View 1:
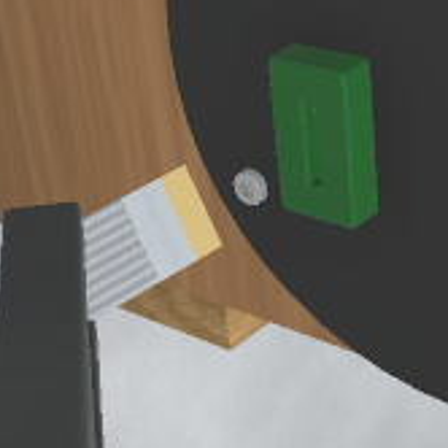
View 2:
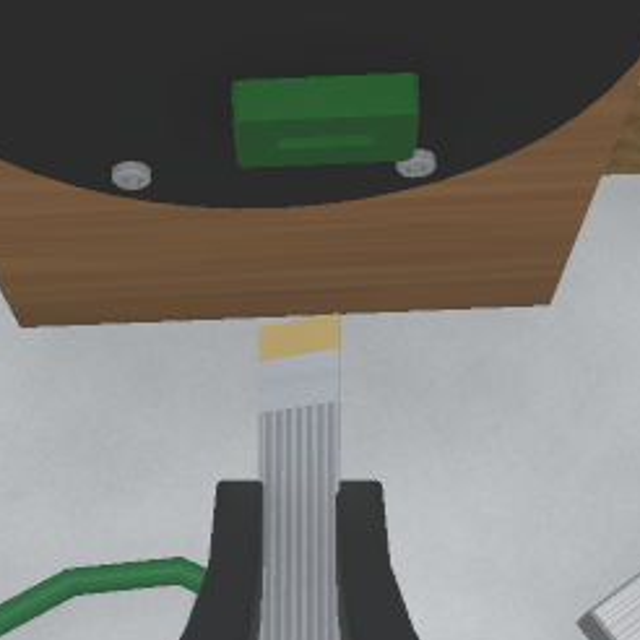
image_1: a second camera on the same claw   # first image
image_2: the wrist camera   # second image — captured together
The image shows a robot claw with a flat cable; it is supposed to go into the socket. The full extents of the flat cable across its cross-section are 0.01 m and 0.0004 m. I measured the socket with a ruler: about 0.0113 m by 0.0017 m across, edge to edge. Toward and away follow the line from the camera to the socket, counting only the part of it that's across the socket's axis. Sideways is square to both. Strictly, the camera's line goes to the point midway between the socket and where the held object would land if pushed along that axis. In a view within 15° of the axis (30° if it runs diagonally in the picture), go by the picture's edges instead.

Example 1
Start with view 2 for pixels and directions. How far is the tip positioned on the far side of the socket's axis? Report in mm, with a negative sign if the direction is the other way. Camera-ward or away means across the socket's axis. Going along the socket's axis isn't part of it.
-3.3

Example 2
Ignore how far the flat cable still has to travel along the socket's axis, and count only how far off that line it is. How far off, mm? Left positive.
4.1 mm

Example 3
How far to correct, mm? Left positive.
-4.1 mm

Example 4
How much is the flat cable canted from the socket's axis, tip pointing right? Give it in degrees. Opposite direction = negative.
2.3

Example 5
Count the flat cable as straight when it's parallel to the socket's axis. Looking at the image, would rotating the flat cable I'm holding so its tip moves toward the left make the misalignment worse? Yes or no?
No

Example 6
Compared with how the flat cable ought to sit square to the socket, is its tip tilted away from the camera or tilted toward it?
Toward it

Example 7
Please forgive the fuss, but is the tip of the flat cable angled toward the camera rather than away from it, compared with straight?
Yes

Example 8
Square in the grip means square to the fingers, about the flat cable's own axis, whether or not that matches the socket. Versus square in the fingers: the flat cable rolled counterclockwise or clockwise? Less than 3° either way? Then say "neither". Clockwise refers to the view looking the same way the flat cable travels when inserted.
Counterclockwise

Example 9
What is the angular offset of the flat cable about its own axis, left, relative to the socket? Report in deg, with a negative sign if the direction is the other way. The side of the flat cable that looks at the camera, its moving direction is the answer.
28.3

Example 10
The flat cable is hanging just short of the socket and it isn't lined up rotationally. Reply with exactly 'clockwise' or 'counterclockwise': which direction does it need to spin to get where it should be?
clockwise
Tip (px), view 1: x=202, y=205
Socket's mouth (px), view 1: x=310, y=145
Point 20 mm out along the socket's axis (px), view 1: x=205, y=216
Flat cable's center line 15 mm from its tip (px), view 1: x=105, y=259
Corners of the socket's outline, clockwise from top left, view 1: x=301, y=102, x=312, y=105, x=319, y=187, x=308, y=184
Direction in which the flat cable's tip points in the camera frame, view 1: [0.74, -0.42, 0.52]
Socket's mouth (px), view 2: x=326, y=141
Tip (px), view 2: x=298, y=321
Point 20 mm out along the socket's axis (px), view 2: x=333, y=300
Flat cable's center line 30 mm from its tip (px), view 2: x=298, y=588
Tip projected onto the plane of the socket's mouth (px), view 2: x=290, y=129
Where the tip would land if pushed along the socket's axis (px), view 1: x=329, y=120

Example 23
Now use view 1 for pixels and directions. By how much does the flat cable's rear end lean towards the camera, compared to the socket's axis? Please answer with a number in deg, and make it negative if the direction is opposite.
-0.8
